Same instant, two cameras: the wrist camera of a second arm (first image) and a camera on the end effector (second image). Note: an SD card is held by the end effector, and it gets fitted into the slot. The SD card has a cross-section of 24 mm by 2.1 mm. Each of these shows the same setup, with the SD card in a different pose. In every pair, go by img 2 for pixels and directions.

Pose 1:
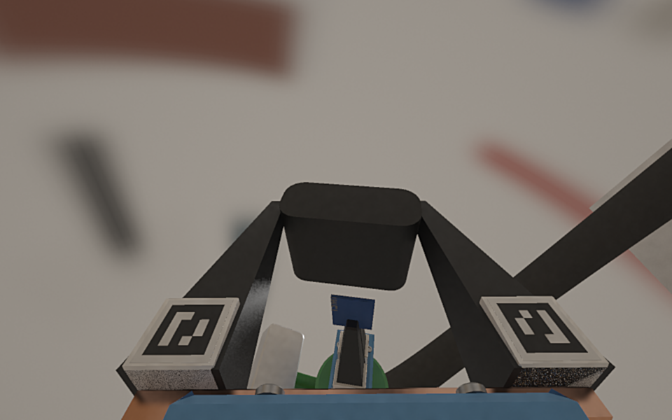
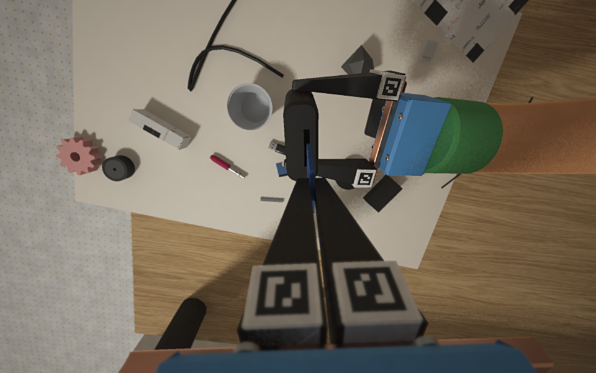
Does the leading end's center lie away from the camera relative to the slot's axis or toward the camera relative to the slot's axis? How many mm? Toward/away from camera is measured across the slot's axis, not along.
0 mm
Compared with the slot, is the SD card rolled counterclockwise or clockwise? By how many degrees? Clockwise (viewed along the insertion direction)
0 degrees
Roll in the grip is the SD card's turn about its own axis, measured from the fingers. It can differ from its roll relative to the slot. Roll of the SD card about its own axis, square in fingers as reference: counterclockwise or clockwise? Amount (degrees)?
0 degrees
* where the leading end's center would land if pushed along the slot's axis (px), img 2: [307, 148]

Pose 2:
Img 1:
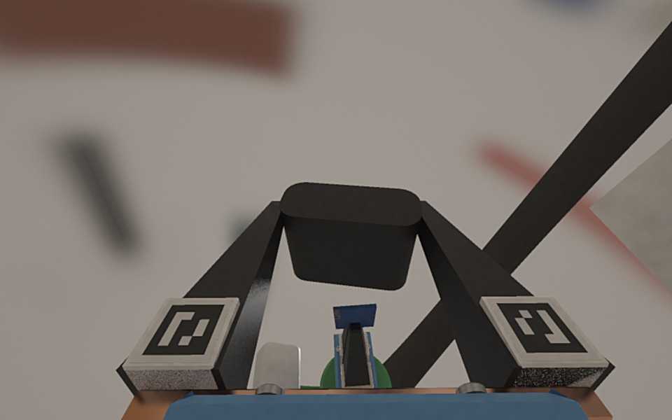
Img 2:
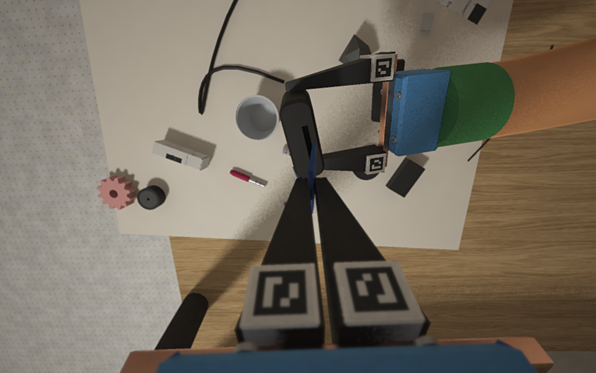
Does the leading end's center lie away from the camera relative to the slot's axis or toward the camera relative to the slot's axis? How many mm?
away, 1 mm
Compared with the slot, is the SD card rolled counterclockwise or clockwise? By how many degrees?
clockwise, 12 degrees
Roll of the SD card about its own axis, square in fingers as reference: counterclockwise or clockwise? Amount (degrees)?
0 degrees
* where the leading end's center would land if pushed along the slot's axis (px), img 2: [311, 145]

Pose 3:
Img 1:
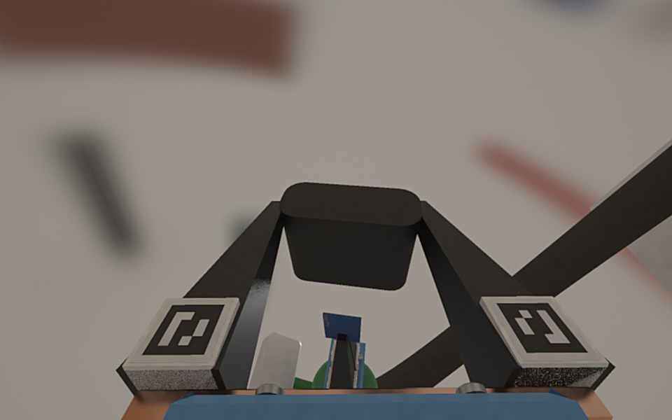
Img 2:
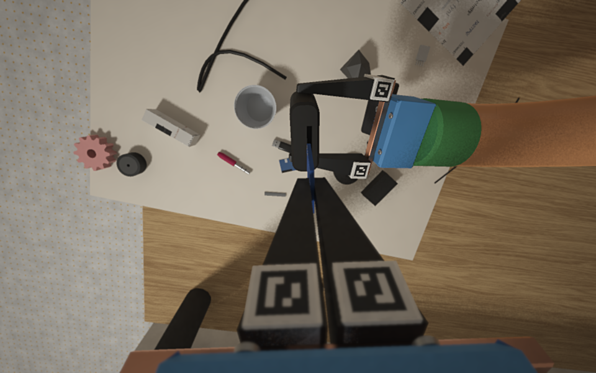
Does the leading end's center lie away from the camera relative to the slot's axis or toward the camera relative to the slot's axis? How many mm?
toward, 7 mm
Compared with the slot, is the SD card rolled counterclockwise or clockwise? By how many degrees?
0 degrees
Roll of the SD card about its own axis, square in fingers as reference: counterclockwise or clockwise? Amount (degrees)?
0 degrees
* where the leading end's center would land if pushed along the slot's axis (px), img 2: [305, 134]

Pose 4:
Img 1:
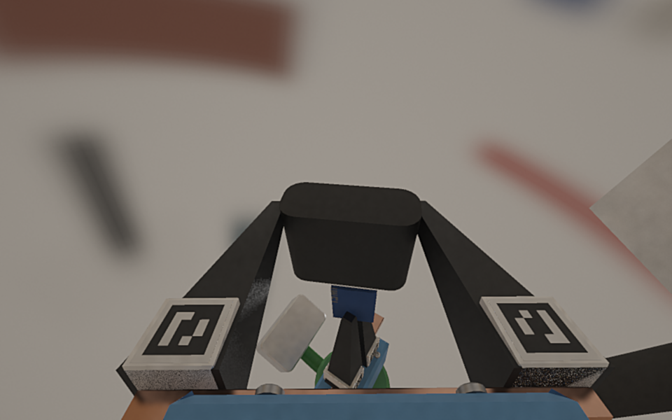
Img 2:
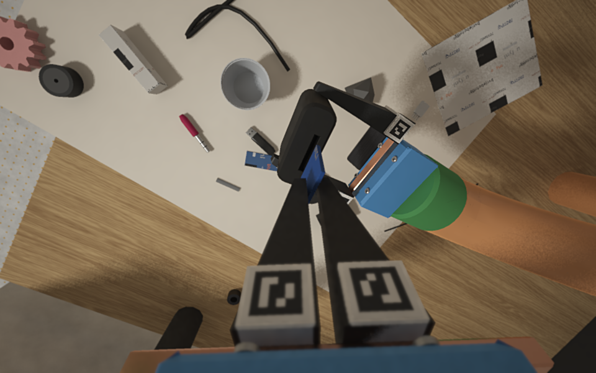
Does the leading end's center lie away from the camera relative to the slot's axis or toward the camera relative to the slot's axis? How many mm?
0 mm
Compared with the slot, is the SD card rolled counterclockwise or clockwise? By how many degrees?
0 degrees
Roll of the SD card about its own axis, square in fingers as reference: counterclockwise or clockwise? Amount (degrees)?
clockwise, 24 degrees
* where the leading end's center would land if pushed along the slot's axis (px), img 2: [308, 154]

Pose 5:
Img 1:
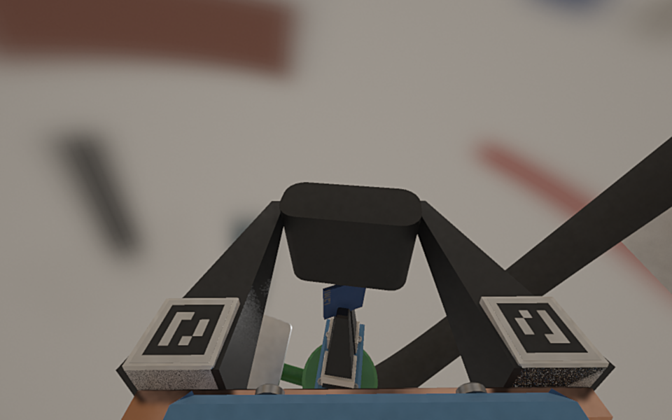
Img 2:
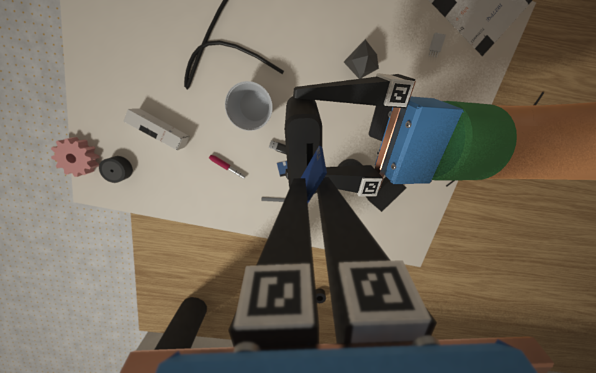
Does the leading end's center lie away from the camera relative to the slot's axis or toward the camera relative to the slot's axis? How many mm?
toward, 4 mm
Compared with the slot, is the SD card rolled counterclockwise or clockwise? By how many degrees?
clockwise, 29 degrees
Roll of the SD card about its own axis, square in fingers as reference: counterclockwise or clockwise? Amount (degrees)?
clockwise, 28 degrees
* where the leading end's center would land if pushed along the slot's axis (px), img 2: [310, 157]
